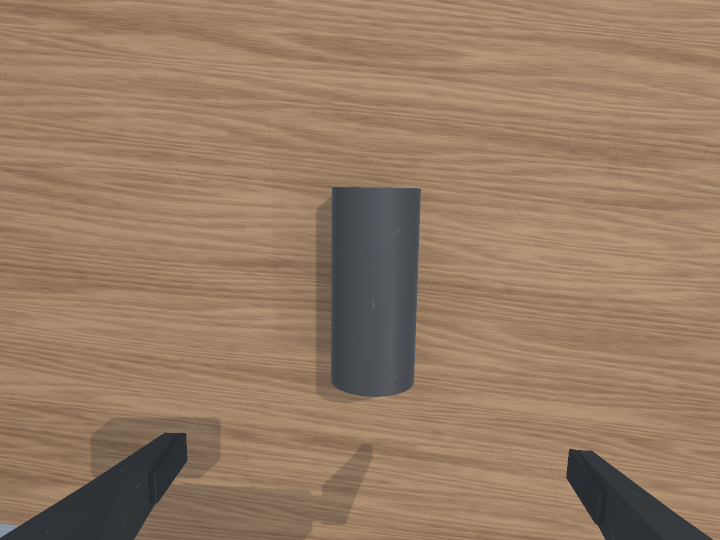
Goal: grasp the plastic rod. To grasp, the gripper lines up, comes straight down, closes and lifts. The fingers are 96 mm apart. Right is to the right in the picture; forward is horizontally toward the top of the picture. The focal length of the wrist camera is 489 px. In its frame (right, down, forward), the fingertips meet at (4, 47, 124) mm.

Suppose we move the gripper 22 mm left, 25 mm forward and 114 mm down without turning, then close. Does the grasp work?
Yes

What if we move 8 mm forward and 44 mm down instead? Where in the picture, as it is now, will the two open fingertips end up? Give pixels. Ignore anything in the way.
(236, 358) and (519, 369)

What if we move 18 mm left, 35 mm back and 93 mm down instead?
(232, 409) and (443, 417)

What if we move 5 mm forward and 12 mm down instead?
(203, 405) and (551, 419)

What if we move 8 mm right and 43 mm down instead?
(259, 381) and (544, 392)
